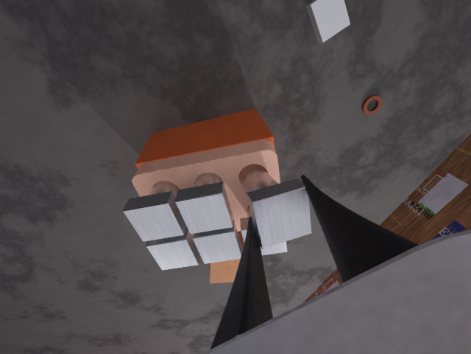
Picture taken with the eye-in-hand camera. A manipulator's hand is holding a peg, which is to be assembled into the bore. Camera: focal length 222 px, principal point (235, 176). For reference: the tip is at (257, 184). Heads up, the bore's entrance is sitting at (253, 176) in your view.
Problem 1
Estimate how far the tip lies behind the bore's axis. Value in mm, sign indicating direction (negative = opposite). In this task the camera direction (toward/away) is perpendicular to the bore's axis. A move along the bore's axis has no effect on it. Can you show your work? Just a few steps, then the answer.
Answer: Tip at (257, 184), bore at (253, 176)
Gap along the axis ≈ 7.0 mm
Pushed straight in, it lands at (256, 179)
Its miss has a component of 2.8 px away from the viewer
Scale that way ≈ 0.97 px/mm
Offset = 2.8 / 0.97 = 2.9 mm
Final answer: 2.9
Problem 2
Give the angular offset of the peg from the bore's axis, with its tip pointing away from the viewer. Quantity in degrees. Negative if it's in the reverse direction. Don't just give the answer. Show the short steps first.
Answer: Tip at (257, 184)
50 mm back along its center line: (280, 214)
If it were straight, that would be at (265, 229)
The difference has a component of 10.5 px toward the viewer
At about 1.12 px/mm, that's 10.5 / 1.12 = 9.4 mm
Its rear end leans asin(9.4 / 50) = 11° that way, so its tip points away from the viewer
Final answer: 11
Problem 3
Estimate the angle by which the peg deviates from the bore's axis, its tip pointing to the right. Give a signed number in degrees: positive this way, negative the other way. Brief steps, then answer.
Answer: Tip at (257, 184)
50 mm back along its center line: (280, 214)
If it were straight, that would be at (265, 229)
The difference has a component of 17.5 px to the right
At about 1.6 px/mm, that's 17.5 / 1.6 = 10.9 mm
Its rear end leans asin(10.9 / 50) = 13° that way, so its tip points to the left
Final answer: -13
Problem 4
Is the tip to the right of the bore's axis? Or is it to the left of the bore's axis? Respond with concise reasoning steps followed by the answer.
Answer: Tip at (257, 184), bore at (253, 176)
Gap along the axis ≈ 7.0 mm
Pushed straight in, it lands at (256, 179)
Its miss has a component of 2.5 px to the right
Scale that way ≈ 1.18 px/mm
Offset = 2.5 / 1.18 = 2.1 mm
Final answer: Right
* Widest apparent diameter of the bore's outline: 30 px
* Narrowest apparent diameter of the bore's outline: 24 px
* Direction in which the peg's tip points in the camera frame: [-0.20, -0.35, 0.92]
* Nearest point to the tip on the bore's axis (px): (254, 181)
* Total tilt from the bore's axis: 17°
